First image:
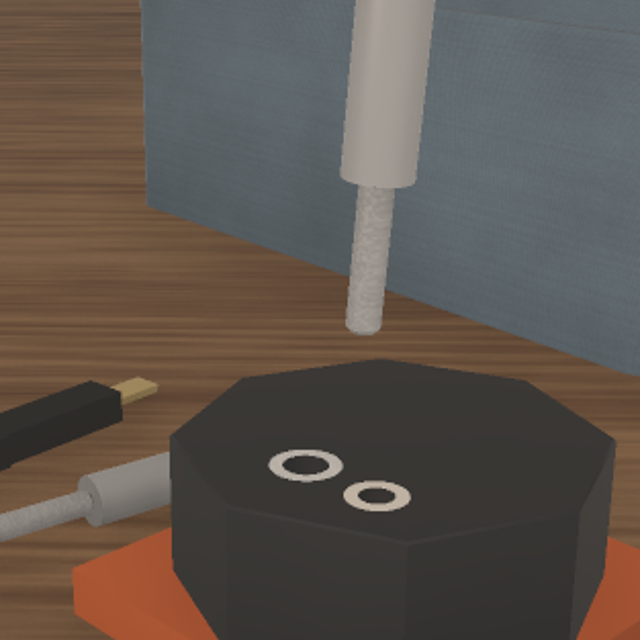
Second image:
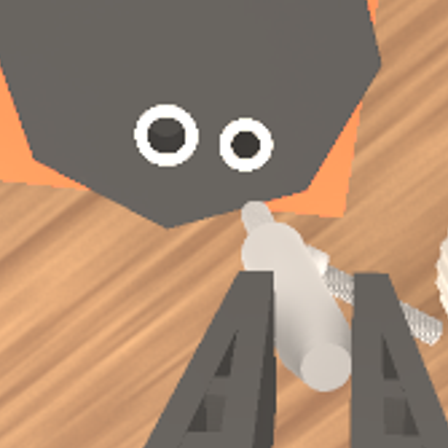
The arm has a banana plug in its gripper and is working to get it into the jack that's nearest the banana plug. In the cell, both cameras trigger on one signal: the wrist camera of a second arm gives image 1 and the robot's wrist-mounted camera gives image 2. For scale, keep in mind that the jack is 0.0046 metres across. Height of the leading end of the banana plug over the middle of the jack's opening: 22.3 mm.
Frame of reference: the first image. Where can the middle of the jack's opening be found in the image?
(376,496)
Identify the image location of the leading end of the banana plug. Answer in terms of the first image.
(362,331)
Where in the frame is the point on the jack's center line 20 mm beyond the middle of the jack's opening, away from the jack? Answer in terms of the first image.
(381,341)
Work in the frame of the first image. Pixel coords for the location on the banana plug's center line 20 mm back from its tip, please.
(379,160)
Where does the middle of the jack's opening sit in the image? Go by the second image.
(245,145)
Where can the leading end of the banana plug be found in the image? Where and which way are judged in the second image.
(254,213)
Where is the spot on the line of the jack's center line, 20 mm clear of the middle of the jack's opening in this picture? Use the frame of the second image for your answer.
(253,181)
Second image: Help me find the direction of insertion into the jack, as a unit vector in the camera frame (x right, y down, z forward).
[-0.13, -0.41, 0.90]
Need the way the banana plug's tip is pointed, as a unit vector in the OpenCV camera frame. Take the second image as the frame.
[-0.20, -0.39, 0.90]
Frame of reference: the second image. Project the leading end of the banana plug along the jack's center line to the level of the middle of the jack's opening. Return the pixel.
(245,169)
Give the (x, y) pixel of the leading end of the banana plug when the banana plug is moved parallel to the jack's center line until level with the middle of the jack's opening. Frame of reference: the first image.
(358,507)
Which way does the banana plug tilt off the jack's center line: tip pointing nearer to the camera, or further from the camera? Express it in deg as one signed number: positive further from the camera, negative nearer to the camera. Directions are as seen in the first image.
1
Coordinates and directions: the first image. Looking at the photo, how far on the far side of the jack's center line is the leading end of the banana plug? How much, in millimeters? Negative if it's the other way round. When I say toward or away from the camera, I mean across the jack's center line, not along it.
-3
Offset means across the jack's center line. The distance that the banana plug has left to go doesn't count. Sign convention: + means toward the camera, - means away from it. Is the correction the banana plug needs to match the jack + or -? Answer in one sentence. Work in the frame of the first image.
The correction is -.
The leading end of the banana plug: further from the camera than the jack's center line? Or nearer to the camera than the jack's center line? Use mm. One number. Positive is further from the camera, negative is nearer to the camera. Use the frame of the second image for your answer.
4
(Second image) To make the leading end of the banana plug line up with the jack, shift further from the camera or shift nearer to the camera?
nearer
